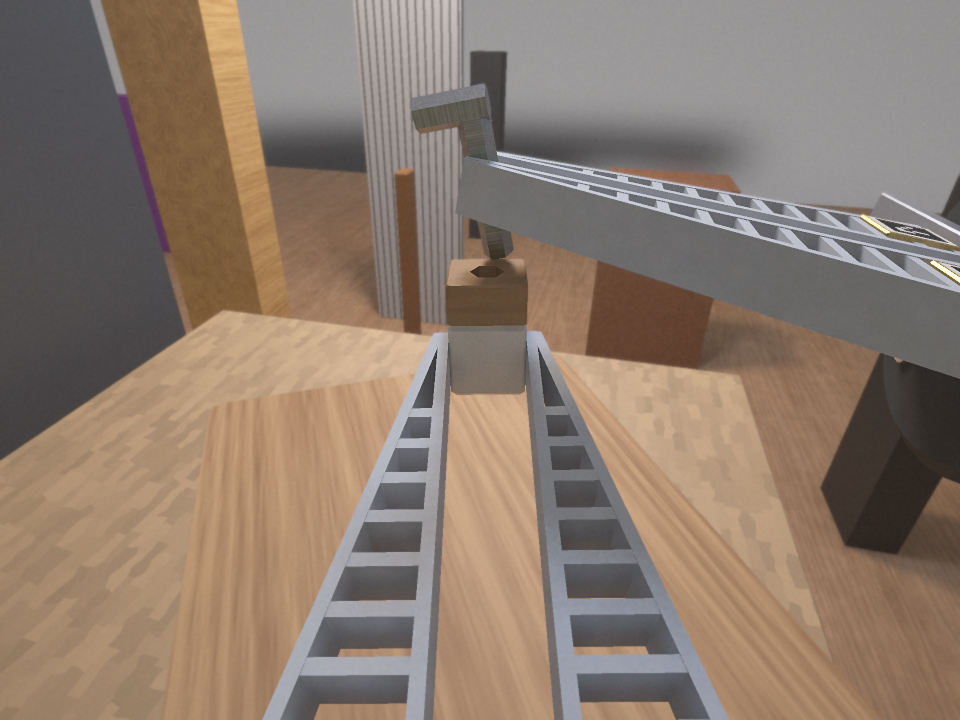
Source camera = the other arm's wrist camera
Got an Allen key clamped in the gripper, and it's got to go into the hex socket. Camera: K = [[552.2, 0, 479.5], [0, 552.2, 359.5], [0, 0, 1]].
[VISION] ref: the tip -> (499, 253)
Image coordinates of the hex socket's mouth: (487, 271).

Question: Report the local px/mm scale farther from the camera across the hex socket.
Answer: 1.5

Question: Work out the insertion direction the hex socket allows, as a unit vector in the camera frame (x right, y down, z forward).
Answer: [0.02, 0.86, 0.51]

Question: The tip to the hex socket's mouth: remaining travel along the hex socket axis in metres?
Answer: 0.0016 m

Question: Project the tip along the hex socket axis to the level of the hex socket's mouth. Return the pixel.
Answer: (499, 259)

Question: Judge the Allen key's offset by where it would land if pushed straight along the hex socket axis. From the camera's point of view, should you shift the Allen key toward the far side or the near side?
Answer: The near side

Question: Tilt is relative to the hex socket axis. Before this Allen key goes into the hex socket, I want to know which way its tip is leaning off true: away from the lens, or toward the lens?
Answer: Away from the lens

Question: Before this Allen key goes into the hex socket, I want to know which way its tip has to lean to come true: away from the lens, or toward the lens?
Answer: Toward the lens

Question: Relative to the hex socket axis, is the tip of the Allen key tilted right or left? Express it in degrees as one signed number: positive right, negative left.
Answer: 10.2

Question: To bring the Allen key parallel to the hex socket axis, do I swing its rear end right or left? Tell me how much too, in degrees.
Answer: right, 10.2°

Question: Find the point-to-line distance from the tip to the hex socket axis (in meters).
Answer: 0.0090 m
